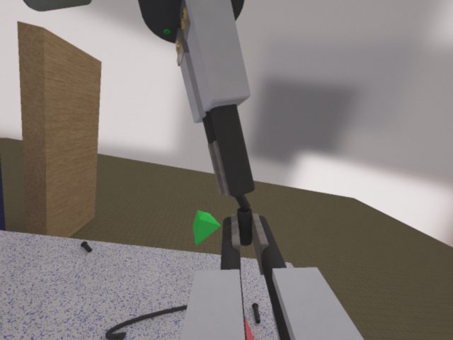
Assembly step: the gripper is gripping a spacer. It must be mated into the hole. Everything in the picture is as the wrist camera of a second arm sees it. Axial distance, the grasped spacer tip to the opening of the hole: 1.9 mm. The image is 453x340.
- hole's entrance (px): [244, 209]
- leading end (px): [246, 207]
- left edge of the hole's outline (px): [238, 209]
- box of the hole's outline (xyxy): [239, 207, 249, 212]
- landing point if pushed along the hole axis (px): [246, 209]
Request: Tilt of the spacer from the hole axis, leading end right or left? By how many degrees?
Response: 25 deg right
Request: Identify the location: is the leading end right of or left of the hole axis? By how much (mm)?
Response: 1.3 mm right
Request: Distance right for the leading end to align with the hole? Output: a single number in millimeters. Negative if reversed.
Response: -1.3
